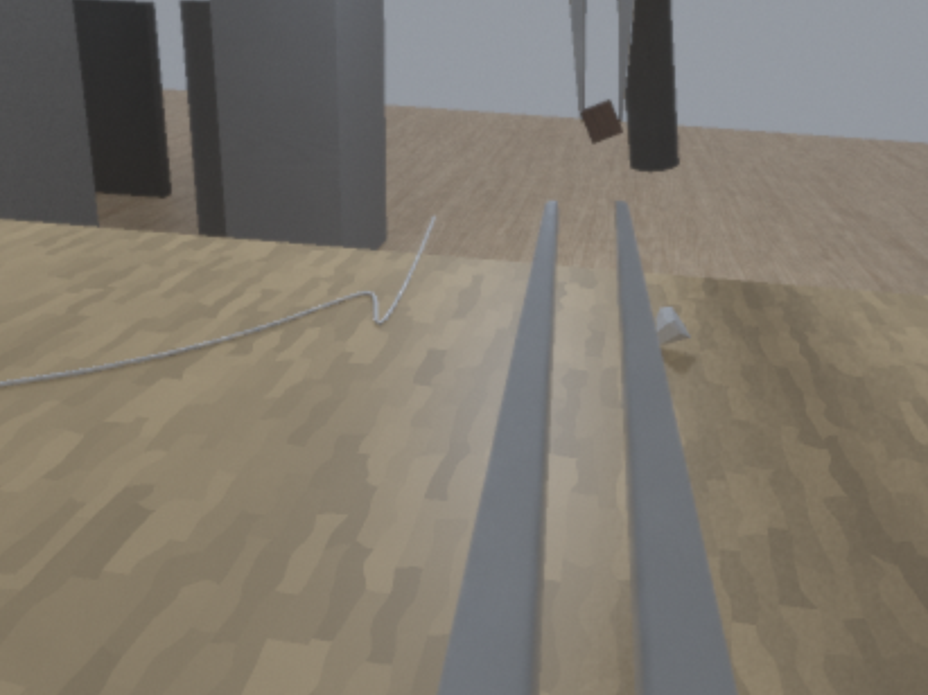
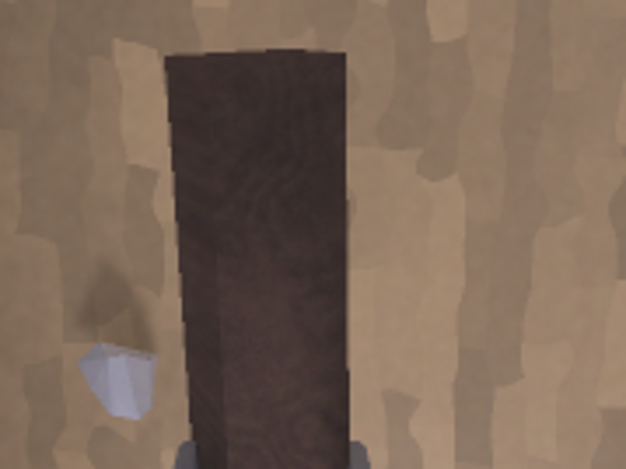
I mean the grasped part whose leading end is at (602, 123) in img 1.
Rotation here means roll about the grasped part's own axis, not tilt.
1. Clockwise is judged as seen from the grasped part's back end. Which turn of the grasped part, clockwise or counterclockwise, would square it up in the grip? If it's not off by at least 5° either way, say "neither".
counterclockwise
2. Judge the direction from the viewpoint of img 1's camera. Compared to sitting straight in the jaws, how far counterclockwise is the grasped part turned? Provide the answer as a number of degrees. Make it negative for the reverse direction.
21
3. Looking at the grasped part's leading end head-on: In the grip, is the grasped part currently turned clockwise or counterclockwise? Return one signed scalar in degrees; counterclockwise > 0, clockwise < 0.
21
